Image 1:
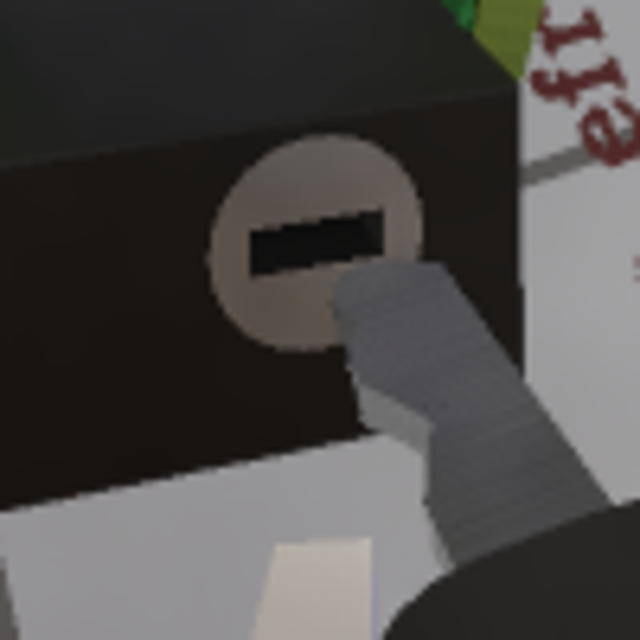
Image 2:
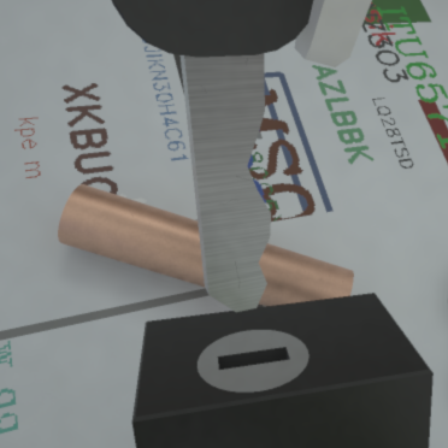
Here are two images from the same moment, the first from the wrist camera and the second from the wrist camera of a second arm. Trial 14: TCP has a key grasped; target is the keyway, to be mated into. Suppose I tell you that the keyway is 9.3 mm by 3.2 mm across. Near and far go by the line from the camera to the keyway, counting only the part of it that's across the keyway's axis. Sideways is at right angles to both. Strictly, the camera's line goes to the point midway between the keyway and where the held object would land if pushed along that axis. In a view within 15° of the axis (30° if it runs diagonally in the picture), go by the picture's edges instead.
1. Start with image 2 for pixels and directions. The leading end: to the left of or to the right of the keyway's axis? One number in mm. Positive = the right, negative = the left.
-0.8
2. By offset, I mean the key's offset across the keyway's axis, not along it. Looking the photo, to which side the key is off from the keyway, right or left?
Left
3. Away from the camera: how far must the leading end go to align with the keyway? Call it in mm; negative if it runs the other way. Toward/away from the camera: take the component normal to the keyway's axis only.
1.1
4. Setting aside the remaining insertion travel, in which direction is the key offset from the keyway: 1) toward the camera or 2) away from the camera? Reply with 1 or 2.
1
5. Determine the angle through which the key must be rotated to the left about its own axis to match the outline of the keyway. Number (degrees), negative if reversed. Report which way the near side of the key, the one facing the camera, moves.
9
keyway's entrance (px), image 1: [317, 242]
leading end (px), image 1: [365, 283]
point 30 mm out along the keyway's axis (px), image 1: [463, 494]
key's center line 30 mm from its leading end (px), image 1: [541, 567]
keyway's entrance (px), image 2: [253, 358]
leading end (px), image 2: [243, 305]
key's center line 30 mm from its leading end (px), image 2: [223, 56]
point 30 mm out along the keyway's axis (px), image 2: [238, 133]
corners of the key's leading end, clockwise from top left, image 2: [230, 303], [250, 299], [256, 307], [236, 312]
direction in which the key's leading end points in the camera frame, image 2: [0.02, 0.94, 0.33]
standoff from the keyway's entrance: 8.5 mm
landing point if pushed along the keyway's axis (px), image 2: [247, 363]
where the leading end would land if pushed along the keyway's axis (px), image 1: [329, 225]
